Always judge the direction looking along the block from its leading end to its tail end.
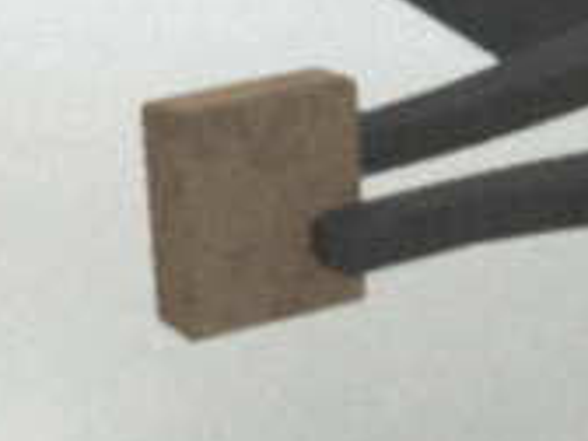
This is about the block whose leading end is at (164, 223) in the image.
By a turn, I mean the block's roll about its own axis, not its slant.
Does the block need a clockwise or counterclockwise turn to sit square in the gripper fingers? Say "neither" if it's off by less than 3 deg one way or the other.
clockwise
